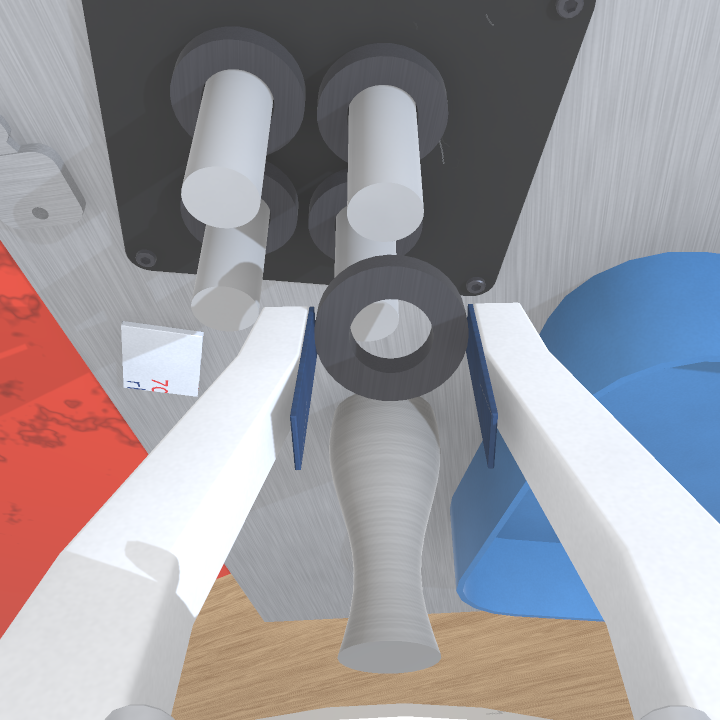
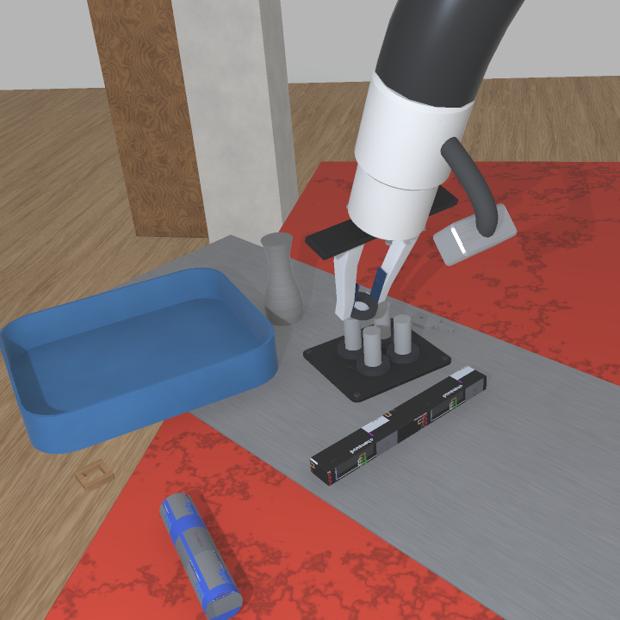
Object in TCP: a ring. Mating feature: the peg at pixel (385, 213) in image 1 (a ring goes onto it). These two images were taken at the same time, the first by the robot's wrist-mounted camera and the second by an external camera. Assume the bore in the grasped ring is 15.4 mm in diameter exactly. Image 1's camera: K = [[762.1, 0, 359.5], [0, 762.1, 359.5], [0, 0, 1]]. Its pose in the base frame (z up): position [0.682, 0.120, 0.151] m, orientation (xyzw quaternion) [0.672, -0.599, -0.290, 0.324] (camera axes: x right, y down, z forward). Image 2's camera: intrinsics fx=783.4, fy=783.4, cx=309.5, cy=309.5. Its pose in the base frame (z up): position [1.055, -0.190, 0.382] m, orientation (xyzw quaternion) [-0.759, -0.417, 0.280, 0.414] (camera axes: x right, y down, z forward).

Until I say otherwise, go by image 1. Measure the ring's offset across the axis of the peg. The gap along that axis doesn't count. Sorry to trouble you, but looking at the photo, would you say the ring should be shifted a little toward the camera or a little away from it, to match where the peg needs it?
toward

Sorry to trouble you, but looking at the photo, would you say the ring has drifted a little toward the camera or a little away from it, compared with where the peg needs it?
away

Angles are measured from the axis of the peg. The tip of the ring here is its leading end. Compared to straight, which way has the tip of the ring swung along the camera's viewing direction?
Away from the camera

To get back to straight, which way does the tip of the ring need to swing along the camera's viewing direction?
Toward the camera

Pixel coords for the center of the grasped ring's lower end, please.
x=390, y=323

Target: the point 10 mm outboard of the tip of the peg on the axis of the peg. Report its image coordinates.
x=386, y=250

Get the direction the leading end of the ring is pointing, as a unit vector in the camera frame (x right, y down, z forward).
[0.02, -0.51, 0.86]

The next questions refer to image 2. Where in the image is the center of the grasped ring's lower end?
x=360, y=308

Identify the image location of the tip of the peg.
x=371, y=330

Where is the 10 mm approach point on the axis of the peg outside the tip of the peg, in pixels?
x=371, y=320

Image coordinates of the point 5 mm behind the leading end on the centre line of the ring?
x=361, y=304

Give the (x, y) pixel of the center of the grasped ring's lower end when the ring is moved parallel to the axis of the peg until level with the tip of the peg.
x=360, y=325

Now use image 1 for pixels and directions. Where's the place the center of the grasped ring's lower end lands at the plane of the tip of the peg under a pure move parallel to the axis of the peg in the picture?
x=388, y=261
